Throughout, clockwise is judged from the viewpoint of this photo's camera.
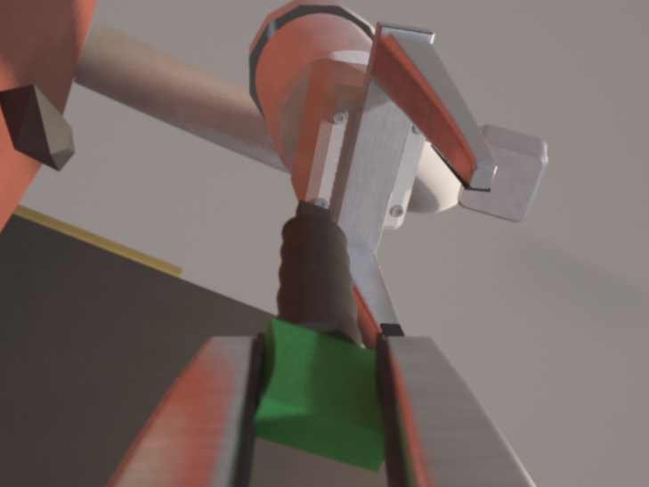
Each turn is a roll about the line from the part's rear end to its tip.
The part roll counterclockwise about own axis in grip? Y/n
No
